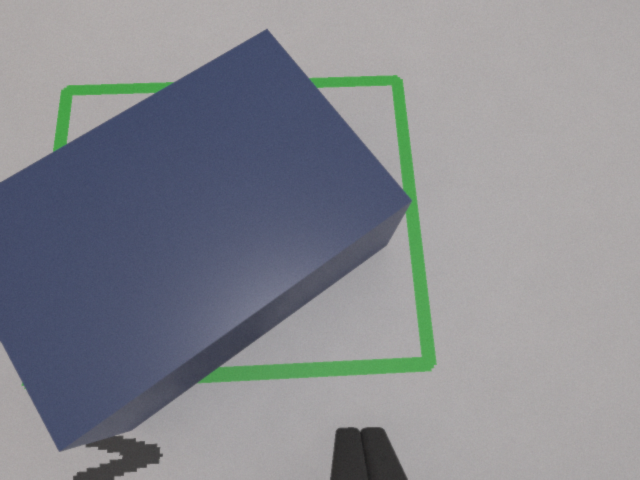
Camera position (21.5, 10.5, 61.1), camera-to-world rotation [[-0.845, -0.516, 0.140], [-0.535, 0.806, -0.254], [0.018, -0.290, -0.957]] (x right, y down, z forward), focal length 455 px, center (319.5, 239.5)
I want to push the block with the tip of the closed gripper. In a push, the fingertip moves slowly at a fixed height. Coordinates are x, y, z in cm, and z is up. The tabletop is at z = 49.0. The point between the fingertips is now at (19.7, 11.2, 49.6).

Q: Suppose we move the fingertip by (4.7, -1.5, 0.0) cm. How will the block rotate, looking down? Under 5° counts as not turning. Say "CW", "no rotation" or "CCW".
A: no rotation

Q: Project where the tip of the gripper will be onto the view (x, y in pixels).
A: (233, 284)

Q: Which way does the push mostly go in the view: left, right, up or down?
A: up
